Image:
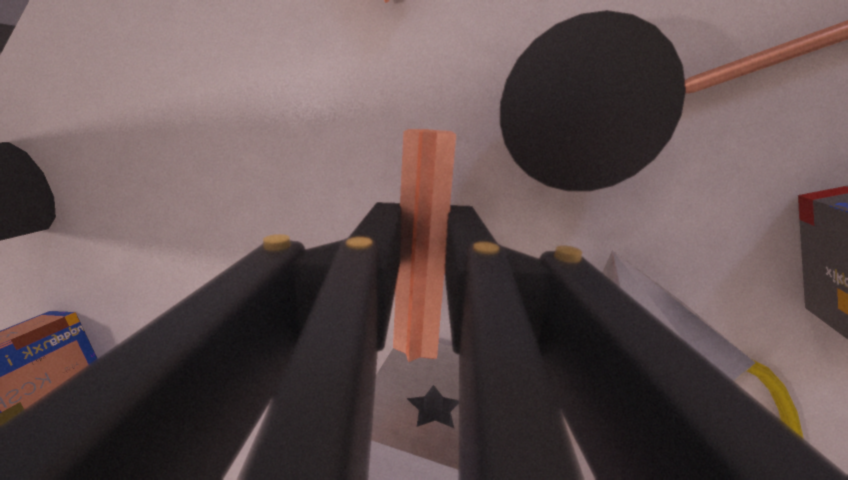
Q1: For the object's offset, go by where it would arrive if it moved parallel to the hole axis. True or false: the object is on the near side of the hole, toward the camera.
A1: False
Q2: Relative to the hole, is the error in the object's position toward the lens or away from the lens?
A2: Away from the lens
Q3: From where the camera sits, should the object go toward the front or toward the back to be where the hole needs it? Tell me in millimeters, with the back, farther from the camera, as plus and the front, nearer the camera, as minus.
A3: -6.2 mm
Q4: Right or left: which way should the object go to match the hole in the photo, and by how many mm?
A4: Right, 7.2 mm
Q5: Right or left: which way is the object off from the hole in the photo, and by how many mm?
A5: Left, 7.2 mm
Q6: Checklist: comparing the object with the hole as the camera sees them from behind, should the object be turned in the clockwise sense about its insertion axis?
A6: Yes
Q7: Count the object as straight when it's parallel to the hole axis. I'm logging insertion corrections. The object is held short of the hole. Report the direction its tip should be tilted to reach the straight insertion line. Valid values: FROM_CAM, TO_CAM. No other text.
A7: FROM_CAM
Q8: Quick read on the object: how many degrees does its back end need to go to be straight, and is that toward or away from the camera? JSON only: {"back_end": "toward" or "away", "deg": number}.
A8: {"back_end": "toward", "deg": 6}
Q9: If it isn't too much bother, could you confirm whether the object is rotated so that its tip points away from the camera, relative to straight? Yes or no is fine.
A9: No
